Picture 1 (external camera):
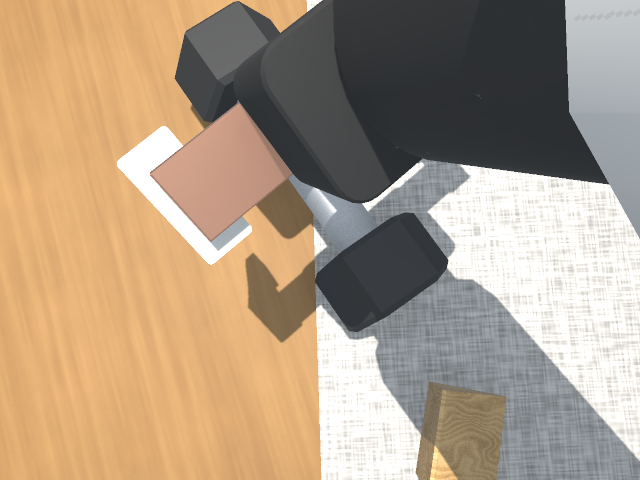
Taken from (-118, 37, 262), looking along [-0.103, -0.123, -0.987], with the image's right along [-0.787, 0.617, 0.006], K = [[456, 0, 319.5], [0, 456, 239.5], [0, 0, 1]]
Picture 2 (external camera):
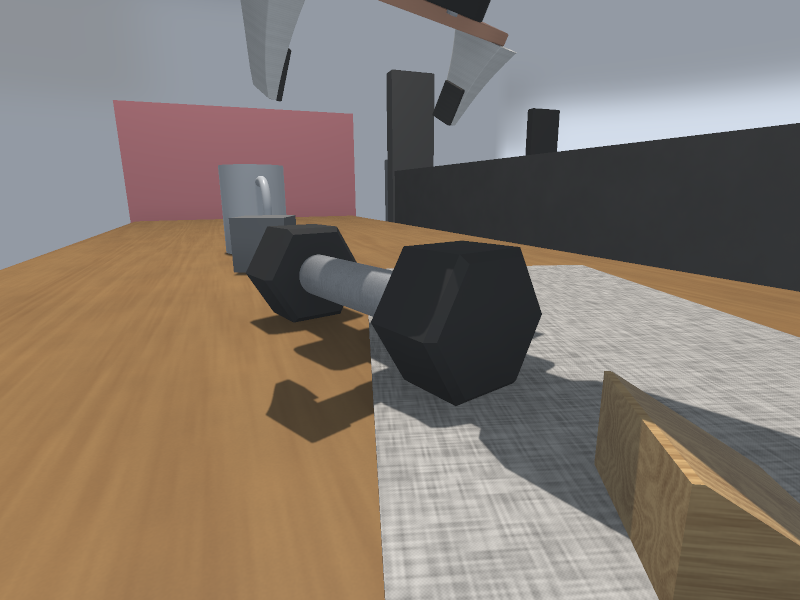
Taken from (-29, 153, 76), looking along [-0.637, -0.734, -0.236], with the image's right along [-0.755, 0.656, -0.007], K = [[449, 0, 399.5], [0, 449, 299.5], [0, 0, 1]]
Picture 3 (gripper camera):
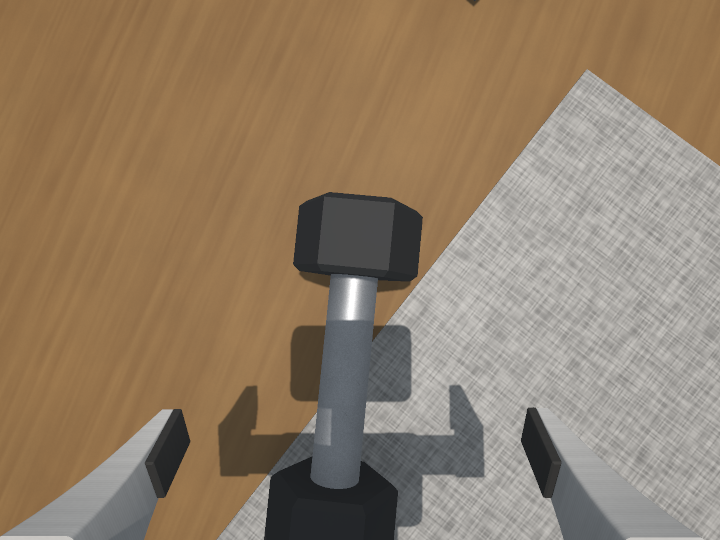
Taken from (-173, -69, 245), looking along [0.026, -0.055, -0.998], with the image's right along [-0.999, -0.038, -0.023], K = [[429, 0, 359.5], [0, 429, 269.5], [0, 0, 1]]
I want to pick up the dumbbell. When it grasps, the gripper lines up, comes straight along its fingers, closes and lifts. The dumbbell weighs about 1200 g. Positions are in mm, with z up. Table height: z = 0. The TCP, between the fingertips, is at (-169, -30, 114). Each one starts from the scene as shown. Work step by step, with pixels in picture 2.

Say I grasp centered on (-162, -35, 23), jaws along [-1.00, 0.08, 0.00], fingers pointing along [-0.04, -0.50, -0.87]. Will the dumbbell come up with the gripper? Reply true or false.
Open fingertips: (263, 310) and (430, 283)
Their height above the table: 23 mm
Way in: clear.
The fingers overlap it by 23 mm from their tips.
Width at the pads: 23 mm
Once gripped, the pads press on it head-on.
Weight: about 1200 g
Center of mass: (364, 288)
The pads can hold that.
Answer: true

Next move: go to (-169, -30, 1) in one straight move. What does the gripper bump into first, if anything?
Path of the gripper's tip: (369, 109) to (374, 333)
Height above the table: 114 mm to 1 mm
After 108 mm, the body of the gripper hits the dumbbell at (398, 273).
Answer: The dumbbell
